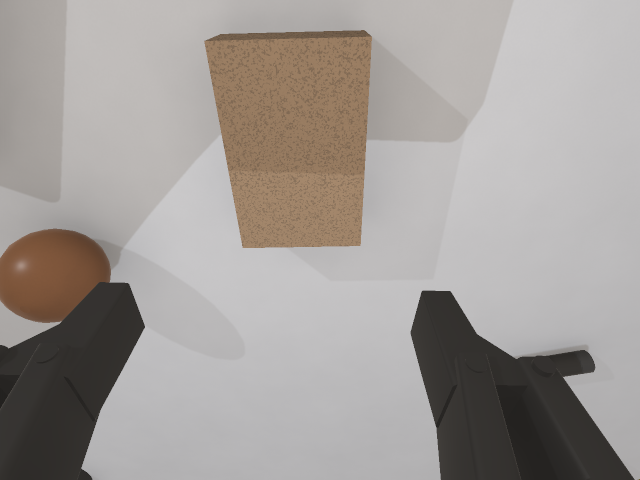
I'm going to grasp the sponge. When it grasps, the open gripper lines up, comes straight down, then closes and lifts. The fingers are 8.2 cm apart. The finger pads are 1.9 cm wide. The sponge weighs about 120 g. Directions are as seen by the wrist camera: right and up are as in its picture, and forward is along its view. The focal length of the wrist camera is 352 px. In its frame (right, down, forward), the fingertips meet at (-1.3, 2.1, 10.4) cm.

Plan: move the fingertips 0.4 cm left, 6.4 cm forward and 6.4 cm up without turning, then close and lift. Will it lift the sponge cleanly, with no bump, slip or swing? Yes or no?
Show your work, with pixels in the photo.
Open fingertips: (199, 145) and (371, 151)
Their height above the table: 1.1 cm
Way in: clear.
The fingers overlap it by 1.5 cm from their tips.
Width at the pads: 6.1 cm
Once gripped, the pads press on it head-on.
Weight: about 120 g
Center of mass: (297, 150), 0.1 cm horizontally from the middle of where it's gripped
The pads can hold that.
Answer: Yes

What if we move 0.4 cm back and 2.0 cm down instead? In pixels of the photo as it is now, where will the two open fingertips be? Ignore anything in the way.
(129, 379) and (419, 385)

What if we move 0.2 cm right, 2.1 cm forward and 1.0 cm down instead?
(174, 323) and (405, 329)

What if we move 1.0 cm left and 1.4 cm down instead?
(103, 355) and (382, 361)

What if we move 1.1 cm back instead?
(116, 314) and (426, 321)

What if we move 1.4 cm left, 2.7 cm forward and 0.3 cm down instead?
(138, 299) and (359, 305)

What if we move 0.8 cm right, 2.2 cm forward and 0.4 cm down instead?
(193, 304) and (421, 310)

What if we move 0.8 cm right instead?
(166, 306) and (444, 313)

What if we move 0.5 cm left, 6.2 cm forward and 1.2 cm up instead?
(195, 257) and (369, 261)
